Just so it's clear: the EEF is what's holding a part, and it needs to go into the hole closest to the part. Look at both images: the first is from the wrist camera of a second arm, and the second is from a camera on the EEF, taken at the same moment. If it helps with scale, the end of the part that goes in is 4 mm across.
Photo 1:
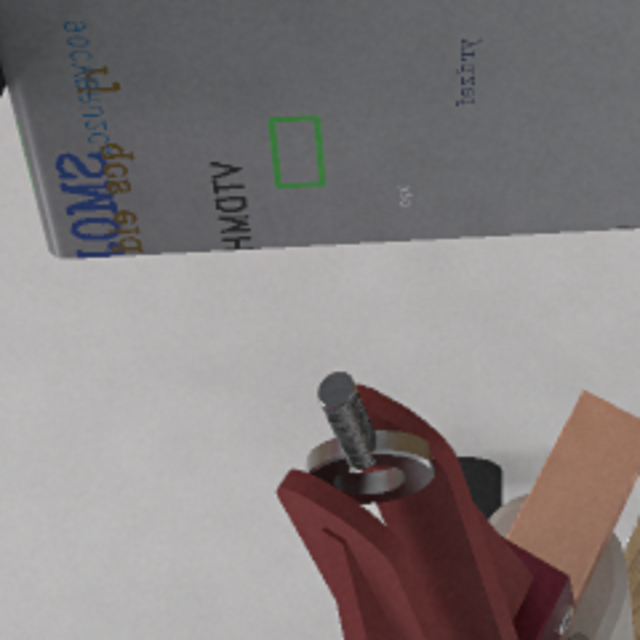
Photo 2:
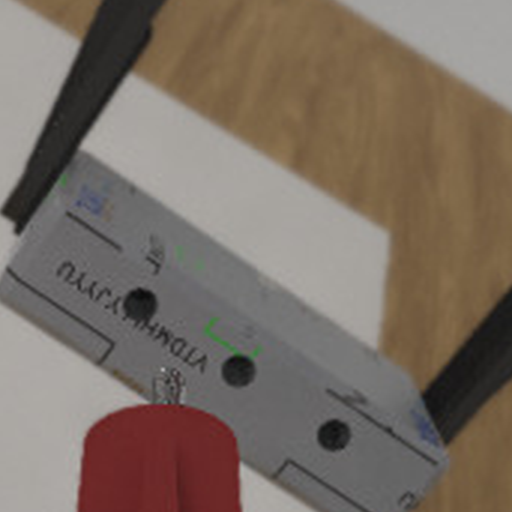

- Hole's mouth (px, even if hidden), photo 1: [272, 205]
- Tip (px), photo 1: [335, 389]
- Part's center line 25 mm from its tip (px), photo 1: [376, 482]
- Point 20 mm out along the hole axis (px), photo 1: [288, 344]
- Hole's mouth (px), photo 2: [140, 305]
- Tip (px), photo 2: [168, 380]
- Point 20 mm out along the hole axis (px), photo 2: [137, 347]
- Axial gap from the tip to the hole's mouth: 27.0 mm
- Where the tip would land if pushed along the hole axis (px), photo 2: [168, 319]
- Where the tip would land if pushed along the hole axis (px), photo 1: [320, 208]

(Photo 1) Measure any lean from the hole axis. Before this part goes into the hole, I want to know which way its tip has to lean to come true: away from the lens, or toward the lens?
Away from the lens

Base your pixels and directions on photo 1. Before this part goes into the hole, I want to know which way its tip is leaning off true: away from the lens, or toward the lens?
Toward the lens

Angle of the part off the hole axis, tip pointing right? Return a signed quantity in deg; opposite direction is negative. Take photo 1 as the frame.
-9

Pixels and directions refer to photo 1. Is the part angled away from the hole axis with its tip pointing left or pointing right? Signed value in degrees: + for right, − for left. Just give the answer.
-9

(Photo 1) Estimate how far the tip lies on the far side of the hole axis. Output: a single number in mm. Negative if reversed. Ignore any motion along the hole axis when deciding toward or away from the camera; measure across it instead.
-1.3

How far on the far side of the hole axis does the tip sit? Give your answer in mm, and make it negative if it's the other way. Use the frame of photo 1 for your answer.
-1.3
